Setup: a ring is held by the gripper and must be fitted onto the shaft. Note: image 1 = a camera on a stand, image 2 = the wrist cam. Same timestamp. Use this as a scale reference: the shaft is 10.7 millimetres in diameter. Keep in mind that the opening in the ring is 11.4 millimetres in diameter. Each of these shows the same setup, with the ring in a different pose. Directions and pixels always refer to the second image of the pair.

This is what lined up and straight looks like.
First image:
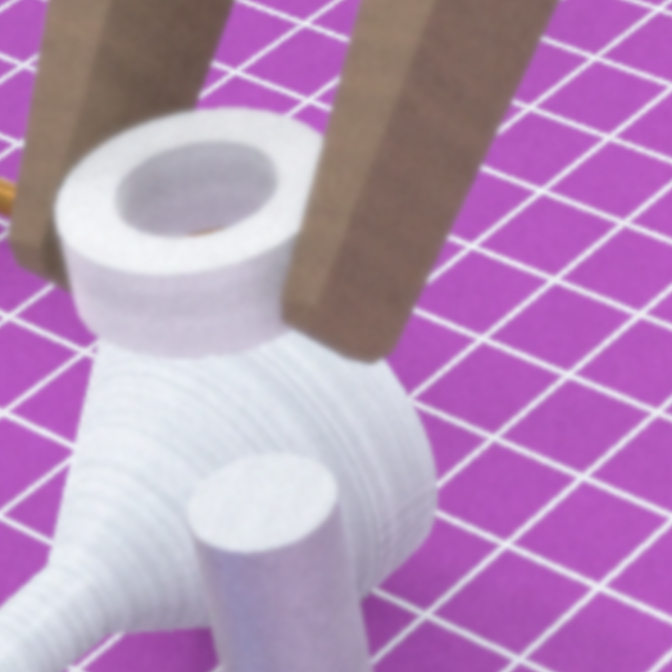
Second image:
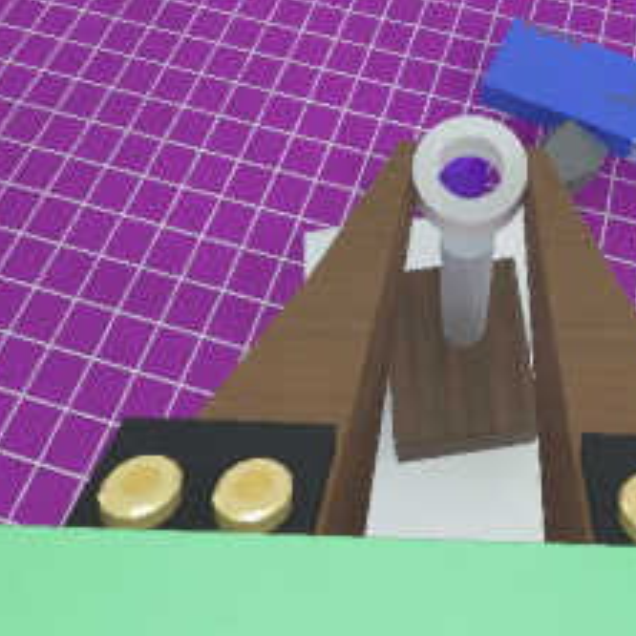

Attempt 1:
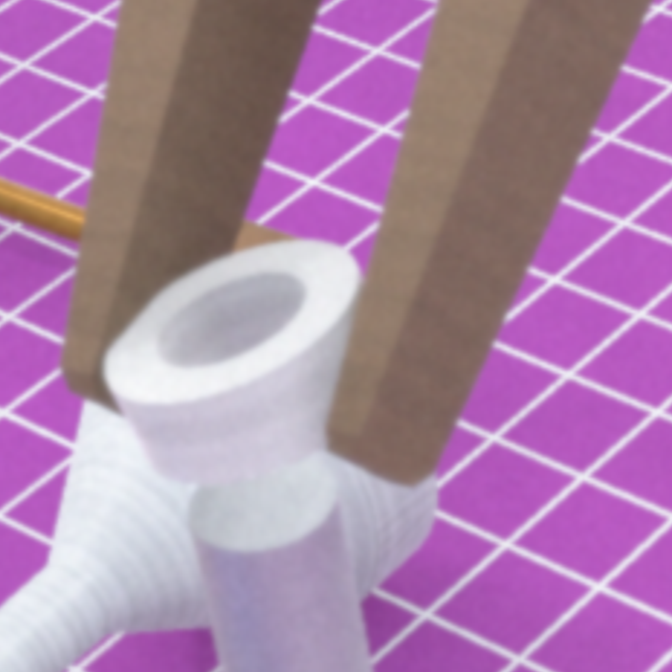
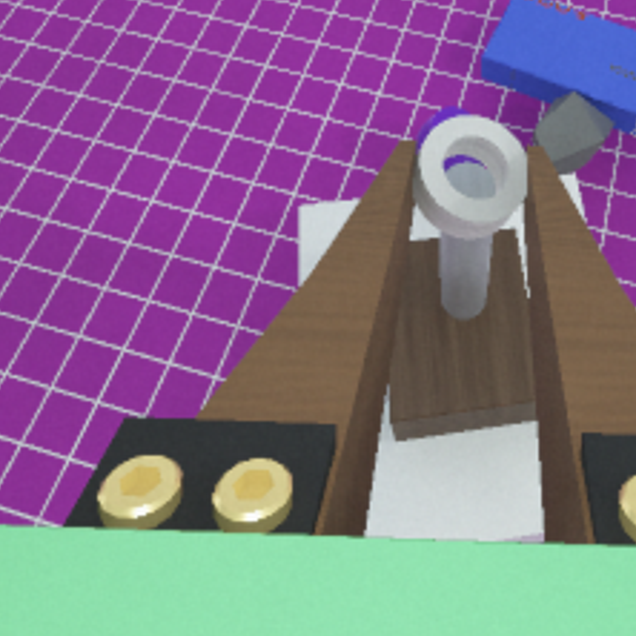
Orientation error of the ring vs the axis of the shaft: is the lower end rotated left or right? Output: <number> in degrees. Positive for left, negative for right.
14.7

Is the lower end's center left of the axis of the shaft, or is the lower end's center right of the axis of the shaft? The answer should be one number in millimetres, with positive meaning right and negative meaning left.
-1

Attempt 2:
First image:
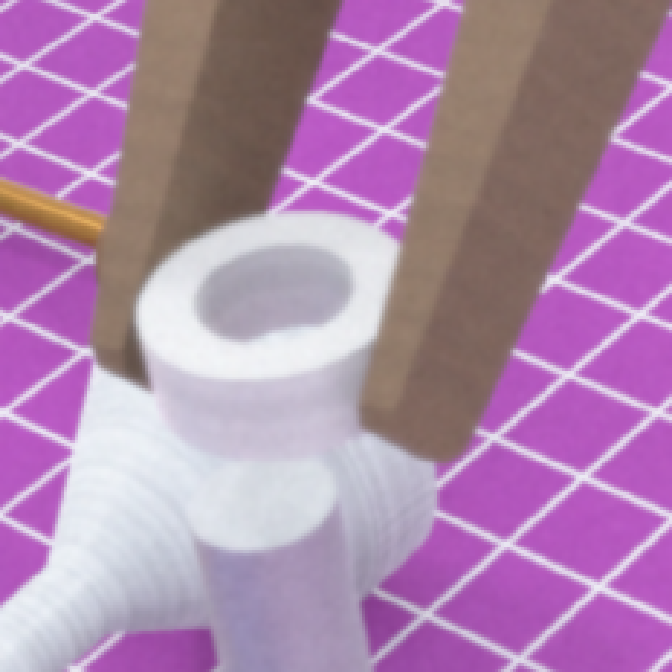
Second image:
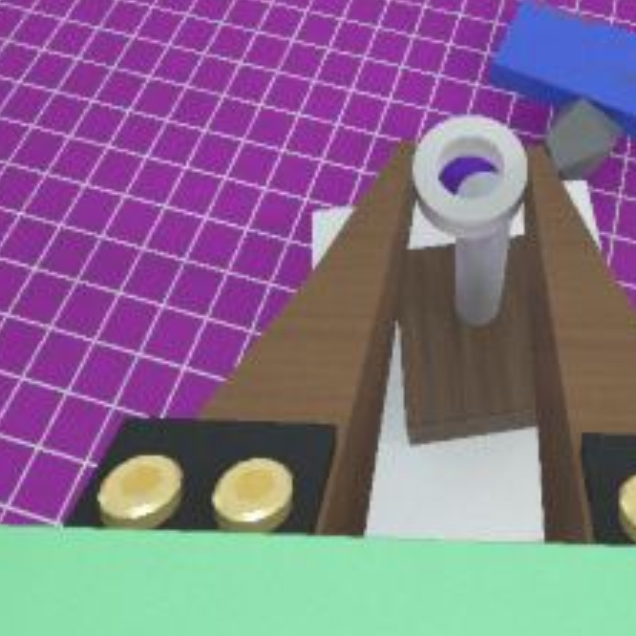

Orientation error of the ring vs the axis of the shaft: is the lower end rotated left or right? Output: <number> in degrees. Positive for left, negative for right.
0.0

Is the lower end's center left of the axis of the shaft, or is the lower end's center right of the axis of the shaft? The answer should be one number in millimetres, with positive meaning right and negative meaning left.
-3

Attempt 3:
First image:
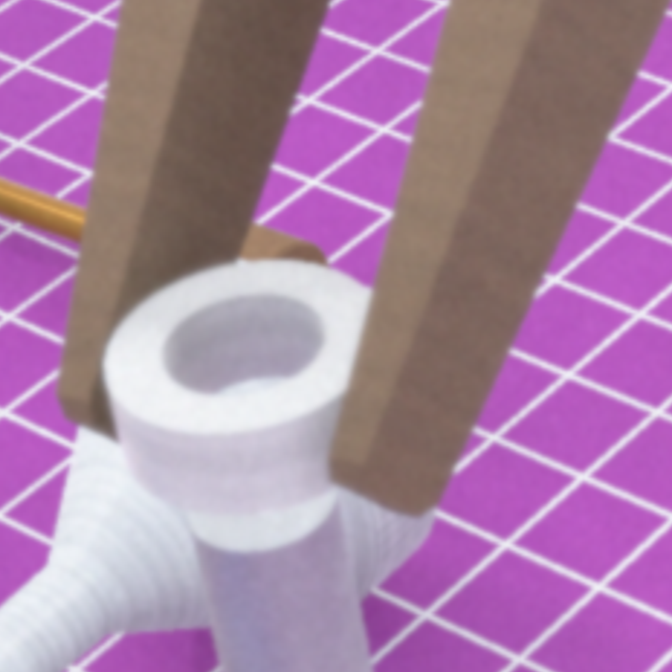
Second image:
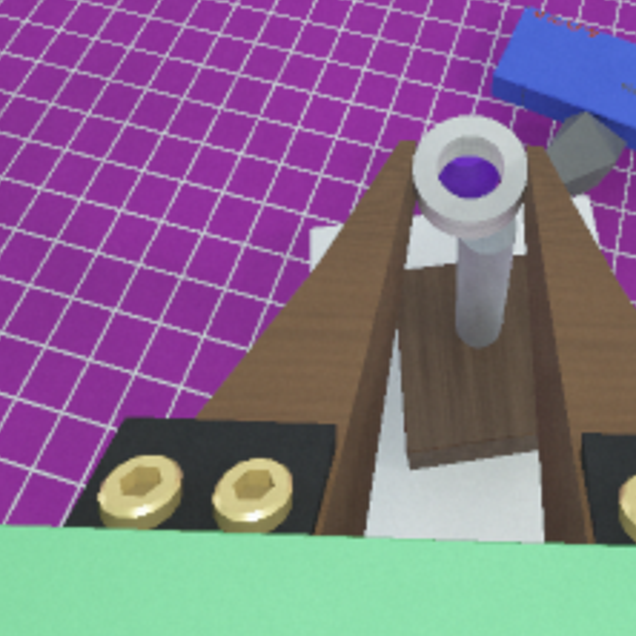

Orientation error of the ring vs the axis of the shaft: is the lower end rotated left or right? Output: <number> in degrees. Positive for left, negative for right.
0.0

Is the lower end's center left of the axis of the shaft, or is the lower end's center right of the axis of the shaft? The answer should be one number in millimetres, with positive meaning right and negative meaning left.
-4
